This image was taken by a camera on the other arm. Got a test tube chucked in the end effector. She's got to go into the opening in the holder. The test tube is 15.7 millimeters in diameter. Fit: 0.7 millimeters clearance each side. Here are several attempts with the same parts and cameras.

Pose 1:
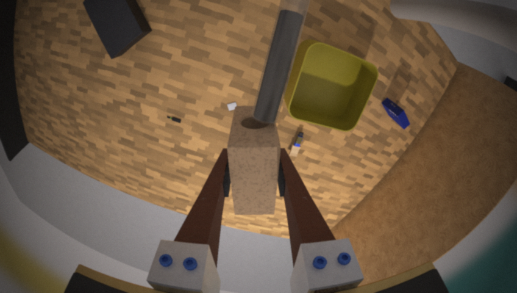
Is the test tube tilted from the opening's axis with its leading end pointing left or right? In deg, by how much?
Left, 13°

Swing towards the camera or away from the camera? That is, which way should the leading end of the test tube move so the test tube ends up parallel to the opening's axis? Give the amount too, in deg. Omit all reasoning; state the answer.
Away, 10°

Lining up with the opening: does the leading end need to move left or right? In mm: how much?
Left, 5 mm

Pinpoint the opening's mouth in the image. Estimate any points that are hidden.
[254, 121]

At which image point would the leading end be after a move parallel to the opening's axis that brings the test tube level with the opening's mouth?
[263, 124]

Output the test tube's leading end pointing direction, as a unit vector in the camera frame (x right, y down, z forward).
[-0.24, 0.89, 0.39]

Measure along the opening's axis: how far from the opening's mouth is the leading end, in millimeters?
3 mm

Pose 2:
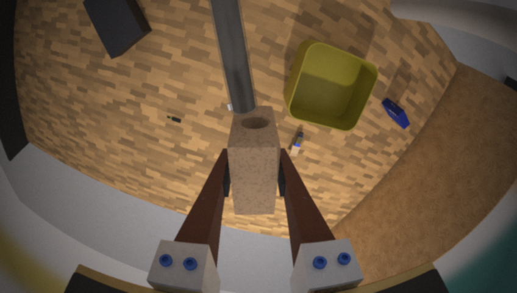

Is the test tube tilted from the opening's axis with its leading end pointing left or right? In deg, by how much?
Right, 9°

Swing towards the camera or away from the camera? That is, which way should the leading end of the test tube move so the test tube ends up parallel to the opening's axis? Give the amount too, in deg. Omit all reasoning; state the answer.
Away, 1°

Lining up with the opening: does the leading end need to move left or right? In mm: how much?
Right, 6 mm

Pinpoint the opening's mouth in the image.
[254, 121]

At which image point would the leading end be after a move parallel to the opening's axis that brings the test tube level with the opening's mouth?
[245, 123]

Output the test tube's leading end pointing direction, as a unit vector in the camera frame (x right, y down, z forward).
[0.15, 0.83, 0.54]

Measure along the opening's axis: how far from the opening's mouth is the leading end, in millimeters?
9 mm

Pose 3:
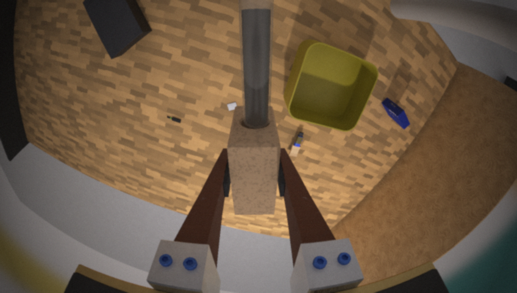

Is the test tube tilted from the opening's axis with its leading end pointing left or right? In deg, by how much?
Right, 1°

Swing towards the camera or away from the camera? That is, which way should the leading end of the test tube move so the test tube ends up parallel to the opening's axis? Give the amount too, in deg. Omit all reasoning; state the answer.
Towards, 9°

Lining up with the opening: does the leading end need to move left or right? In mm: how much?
Left, 1 mm

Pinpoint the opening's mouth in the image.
[254, 121]

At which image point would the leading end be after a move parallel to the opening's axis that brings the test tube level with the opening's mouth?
[256, 123]

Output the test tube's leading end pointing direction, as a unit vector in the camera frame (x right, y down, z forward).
[0.00, 0.73, 0.68]

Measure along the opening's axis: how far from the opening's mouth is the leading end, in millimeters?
1 mm

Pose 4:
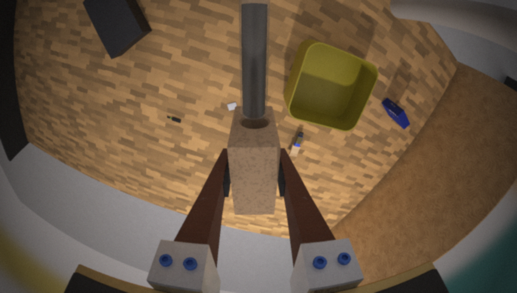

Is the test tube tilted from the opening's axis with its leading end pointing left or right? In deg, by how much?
0°

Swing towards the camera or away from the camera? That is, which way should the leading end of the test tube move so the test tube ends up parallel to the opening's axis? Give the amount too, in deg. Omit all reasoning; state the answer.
0°

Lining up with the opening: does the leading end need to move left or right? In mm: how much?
Right, 1 mm

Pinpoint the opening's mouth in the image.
[254, 121]

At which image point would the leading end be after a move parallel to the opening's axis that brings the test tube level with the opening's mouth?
[253, 121]

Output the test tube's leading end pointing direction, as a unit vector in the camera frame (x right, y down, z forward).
[-0.01, 0.83, 0.56]

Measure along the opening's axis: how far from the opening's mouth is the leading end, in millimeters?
4 mm

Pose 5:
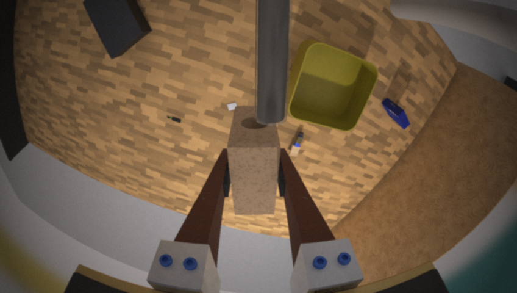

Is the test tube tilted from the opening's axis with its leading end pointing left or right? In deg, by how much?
0°

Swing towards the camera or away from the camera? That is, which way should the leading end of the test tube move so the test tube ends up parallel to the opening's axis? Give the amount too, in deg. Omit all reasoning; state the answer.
Away, 5°

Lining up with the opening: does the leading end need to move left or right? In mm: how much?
Left, 9 mm

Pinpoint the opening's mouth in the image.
[254, 121]

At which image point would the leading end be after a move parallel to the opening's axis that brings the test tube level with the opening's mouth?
[269, 141]

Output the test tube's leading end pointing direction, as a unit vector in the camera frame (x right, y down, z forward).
[-0.01, 0.88, 0.47]

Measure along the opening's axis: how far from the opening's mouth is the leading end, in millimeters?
13 mm

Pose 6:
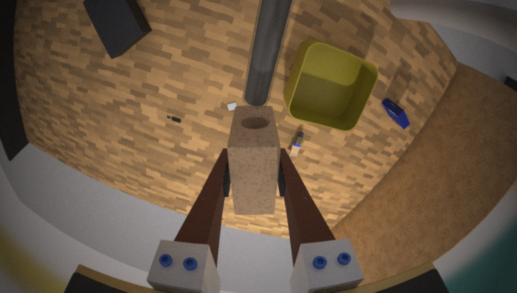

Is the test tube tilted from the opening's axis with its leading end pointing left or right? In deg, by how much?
Left, 9°

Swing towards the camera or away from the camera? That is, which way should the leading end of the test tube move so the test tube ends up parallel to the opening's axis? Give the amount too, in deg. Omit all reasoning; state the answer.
Towards, 14°

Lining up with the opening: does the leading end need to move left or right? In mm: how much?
0 mm

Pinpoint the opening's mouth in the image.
[254, 121]

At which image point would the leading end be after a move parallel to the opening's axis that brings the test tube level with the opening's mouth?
[255, 119]

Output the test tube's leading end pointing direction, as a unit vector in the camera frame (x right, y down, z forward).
[-0.17, 0.66, 0.73]

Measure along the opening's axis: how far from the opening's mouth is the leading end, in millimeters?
12 mm
